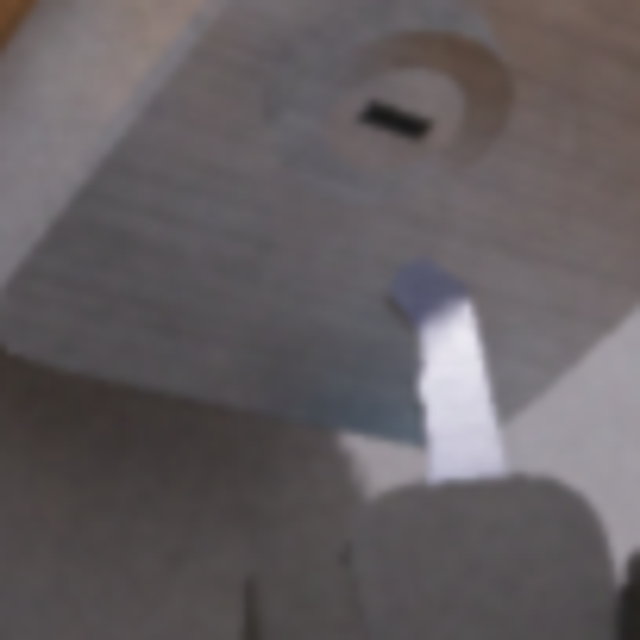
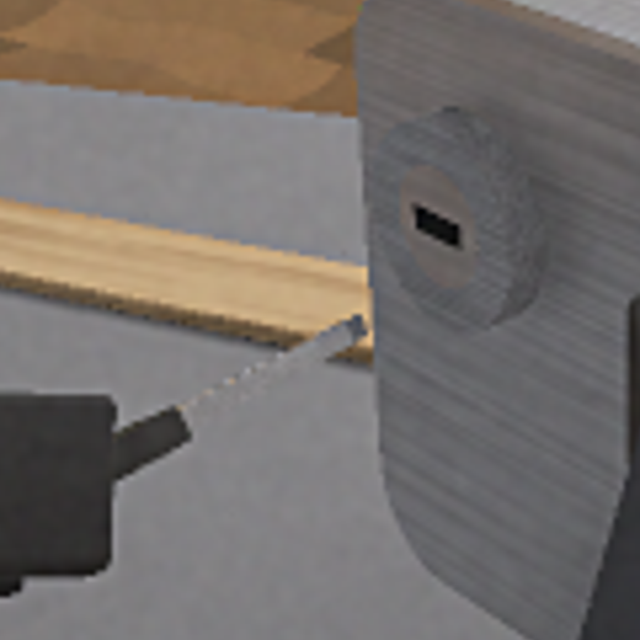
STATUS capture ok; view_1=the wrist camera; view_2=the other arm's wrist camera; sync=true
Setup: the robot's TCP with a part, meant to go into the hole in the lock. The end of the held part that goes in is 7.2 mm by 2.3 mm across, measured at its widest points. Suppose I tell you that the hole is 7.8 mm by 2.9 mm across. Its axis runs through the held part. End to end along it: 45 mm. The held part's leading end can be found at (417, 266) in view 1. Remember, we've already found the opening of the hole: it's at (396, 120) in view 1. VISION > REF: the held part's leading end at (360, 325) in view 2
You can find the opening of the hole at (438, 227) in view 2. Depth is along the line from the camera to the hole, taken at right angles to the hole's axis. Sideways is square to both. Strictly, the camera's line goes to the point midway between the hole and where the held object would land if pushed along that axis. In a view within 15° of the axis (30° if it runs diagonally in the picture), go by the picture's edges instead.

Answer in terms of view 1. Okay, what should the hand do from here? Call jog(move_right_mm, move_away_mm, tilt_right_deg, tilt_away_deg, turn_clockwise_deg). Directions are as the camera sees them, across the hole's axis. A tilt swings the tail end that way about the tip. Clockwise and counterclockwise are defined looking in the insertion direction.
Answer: jog(2.7, -5.6, 6, -3, 32)
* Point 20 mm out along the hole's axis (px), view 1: (458, 286)
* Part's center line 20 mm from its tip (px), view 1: (457, 459)
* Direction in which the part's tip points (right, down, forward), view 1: [-0.08, -0.80, 0.59]
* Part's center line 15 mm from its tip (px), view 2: (233, 392)
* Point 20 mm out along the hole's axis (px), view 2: (277, 289)
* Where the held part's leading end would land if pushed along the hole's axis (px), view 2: (457, 285)
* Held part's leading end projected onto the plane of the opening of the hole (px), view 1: (381, 167)
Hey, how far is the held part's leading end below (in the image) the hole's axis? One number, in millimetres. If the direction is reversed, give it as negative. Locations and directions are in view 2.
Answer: 6.2
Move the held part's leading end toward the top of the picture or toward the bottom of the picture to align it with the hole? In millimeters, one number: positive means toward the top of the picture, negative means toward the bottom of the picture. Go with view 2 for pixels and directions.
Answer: 6.2
